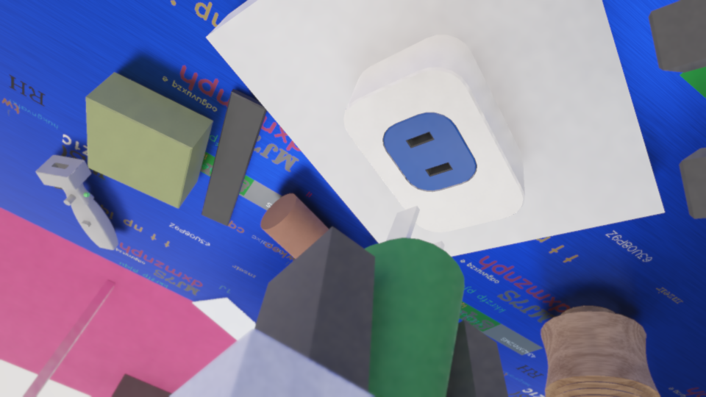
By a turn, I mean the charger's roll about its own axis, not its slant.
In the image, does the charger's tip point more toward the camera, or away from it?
Away
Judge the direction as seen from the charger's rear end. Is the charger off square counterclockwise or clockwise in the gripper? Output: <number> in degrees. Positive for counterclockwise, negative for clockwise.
-12
